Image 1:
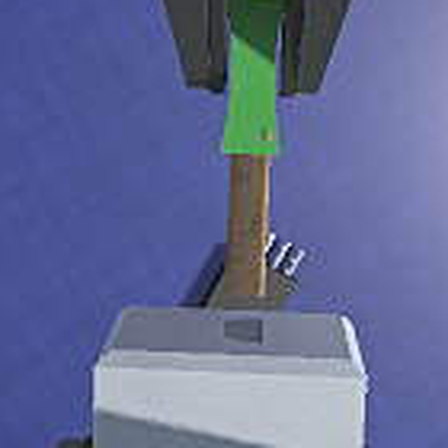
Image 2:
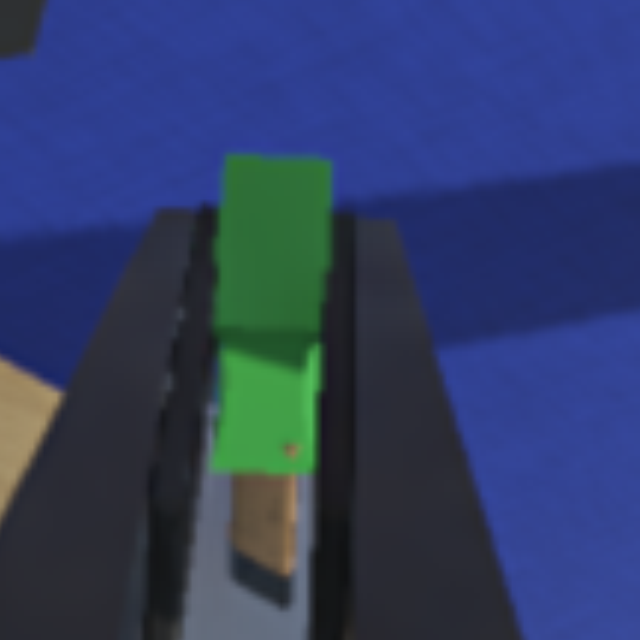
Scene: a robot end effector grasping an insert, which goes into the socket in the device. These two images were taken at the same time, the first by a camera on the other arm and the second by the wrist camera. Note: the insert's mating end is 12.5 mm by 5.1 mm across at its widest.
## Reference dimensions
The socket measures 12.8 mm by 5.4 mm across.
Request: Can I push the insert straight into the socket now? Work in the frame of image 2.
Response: Yes. It's lined up and straight, so push it straight in.
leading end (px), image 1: [244, 286]
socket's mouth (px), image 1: [243, 329]
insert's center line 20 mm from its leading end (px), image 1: [251, 138]
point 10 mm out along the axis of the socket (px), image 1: [246, 256]
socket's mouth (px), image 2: [263, 532]
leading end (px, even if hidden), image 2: [264, 500]
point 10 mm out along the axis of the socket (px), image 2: [265, 476]
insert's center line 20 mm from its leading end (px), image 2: [268, 379]
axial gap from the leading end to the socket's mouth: 5.9 mm
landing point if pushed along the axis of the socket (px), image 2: [262, 532]
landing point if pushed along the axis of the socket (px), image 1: [242, 329]
